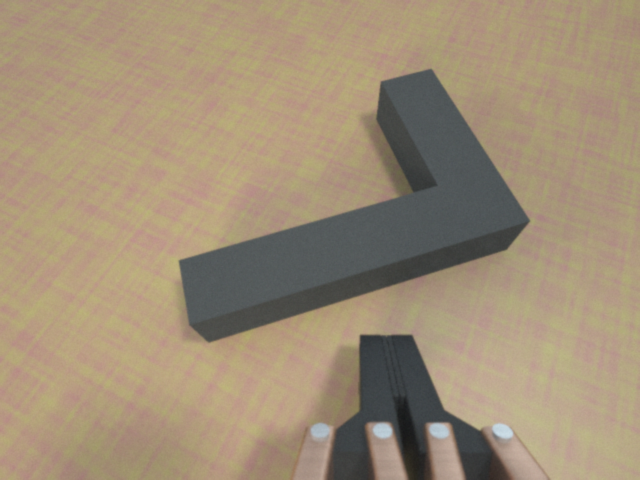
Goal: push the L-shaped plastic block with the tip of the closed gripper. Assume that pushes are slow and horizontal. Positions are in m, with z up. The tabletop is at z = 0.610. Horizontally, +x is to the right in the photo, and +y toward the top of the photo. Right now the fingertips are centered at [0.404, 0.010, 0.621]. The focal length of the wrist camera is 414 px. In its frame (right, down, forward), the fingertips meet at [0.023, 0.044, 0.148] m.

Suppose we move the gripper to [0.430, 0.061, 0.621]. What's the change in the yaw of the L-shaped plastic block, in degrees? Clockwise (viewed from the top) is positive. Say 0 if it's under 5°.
-9
